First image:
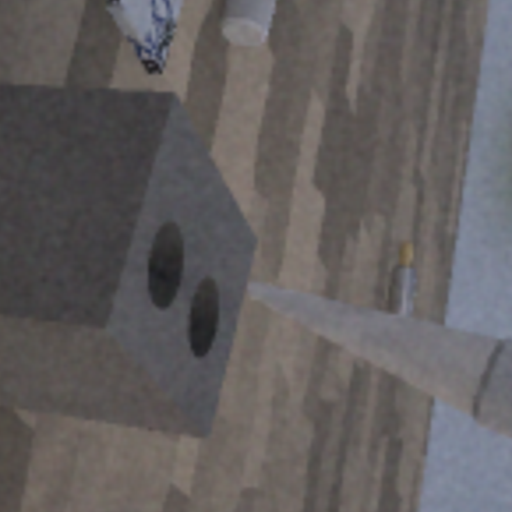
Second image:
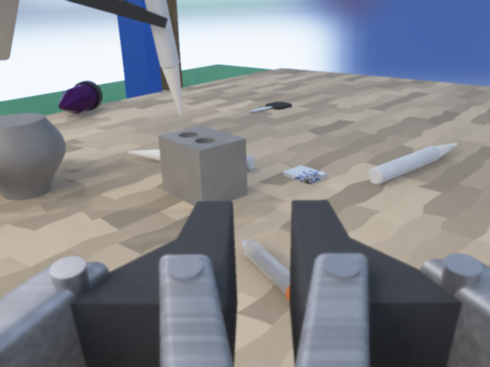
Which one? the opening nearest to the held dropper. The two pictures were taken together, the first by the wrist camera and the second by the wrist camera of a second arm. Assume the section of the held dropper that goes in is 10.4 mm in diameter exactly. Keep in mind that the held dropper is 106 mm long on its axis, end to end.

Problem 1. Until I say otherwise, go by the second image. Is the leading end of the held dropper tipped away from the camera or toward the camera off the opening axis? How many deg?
12° away
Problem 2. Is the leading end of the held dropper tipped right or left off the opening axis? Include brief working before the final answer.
Leading end at (181, 114)
50 mm back along its center line: (164, 38)
If it were straight, that would be at (174, 33)
The difference has a component of 11.0 px left
At about 1.68 px/mm, that's 11.0 / 1.68 = 6.5 mm
Its tail end leans asin(6.5 / 50) = 7° that way, so its leading end points right
Final answer: Right
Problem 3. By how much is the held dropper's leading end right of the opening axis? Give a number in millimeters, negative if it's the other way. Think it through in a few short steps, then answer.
Leading end at (181, 114), opening at (188, 134)
Gap along the axis ≈ 13.8 mm
Pushed straight in, it lands at (182, 135)
Its miss has a component of 5.4 px left
Scale that way ≈ 1.54 px/mm
Offset = 5.4 / 1.54 = 3.5 mm
Final answer: -3.5
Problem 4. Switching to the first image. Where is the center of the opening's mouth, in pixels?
(166, 265)
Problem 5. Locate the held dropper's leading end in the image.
(250, 288)
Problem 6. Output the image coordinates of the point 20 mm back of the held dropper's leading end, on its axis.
(388, 341)
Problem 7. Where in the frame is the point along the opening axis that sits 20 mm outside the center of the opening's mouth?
(301, 279)
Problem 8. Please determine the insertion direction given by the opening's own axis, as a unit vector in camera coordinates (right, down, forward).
[-0.93, -0.08, 0.37]
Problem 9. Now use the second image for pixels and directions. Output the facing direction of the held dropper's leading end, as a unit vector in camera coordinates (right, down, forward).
[0.13, 0.83, 0.55]
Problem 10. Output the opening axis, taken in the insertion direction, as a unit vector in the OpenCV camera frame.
[0.03, 0.93, 0.36]
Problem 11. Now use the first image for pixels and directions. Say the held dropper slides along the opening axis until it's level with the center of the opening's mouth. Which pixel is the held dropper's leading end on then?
(156, 277)
